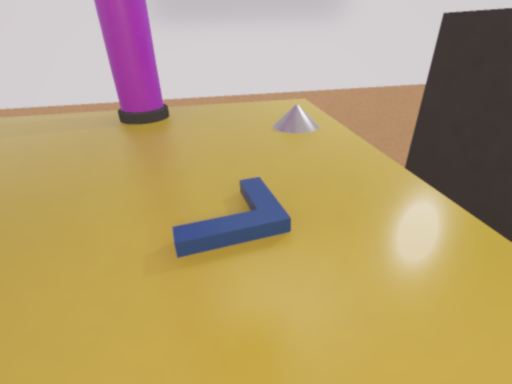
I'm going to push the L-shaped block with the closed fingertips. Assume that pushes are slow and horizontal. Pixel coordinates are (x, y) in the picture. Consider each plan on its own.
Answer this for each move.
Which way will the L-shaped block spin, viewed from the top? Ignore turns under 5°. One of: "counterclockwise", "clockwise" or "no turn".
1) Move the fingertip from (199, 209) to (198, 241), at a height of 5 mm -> counterclockwise
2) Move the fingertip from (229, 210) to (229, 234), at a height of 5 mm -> counterclockwise
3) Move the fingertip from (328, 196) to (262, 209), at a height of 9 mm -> no turn
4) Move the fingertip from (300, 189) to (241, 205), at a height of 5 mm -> counterclockwise
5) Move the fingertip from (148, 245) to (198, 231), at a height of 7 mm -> no turn
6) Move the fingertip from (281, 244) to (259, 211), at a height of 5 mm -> counterclockwise
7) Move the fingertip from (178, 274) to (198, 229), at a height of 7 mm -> clockwise
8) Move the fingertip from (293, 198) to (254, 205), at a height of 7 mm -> counterclockwise
